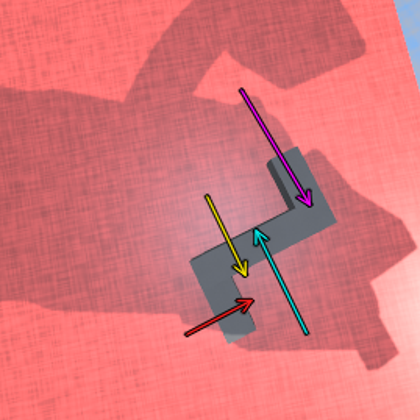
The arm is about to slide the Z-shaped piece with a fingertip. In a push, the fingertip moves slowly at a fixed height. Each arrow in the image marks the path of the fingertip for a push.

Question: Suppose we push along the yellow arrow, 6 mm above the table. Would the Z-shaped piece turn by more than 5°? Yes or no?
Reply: Yes
